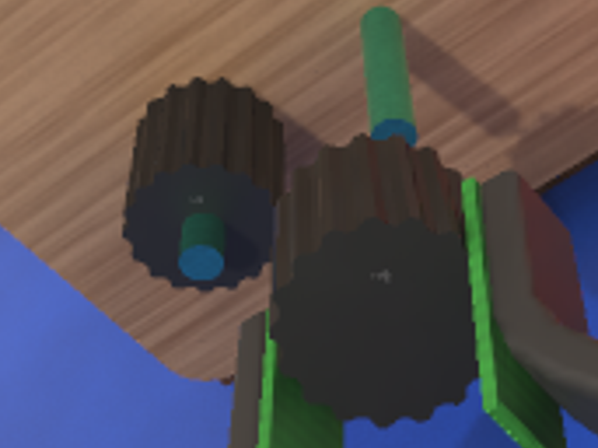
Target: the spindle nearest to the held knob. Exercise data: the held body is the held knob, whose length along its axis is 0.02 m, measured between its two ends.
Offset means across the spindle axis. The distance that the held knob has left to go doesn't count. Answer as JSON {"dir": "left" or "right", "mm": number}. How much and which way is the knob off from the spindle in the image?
{"dir": "left", "mm": 3}
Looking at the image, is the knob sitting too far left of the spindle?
Yes
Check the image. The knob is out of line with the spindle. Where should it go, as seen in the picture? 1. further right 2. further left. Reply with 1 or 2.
1
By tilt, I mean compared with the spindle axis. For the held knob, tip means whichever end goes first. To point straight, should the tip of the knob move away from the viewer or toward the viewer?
toward
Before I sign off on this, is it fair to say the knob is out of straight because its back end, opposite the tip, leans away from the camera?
No
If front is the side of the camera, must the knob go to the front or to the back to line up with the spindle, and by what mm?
To the back, 5 mm.
